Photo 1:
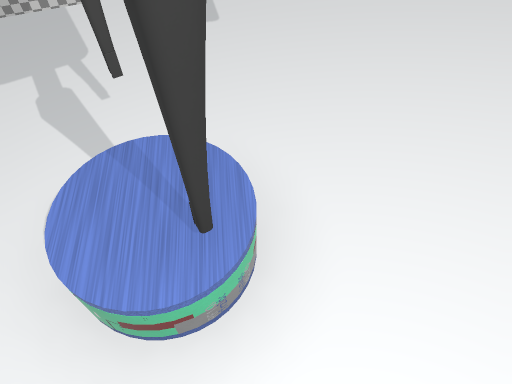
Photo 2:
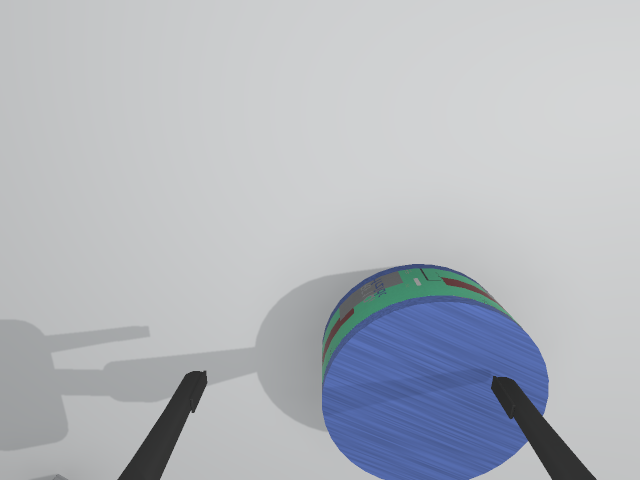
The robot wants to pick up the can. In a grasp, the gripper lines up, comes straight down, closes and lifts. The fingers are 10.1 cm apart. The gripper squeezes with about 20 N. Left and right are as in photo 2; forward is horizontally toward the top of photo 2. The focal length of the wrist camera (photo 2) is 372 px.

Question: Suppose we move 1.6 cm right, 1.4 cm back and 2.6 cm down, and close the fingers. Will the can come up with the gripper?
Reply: No

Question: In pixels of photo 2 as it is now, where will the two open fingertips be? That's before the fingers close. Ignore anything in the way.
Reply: [264, 364] and [498, 369]

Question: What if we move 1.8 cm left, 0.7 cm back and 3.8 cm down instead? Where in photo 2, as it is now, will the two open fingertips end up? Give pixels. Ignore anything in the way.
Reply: [194, 334] and [415, 338]

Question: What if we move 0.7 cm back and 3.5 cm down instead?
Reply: [231, 337] and [456, 341]
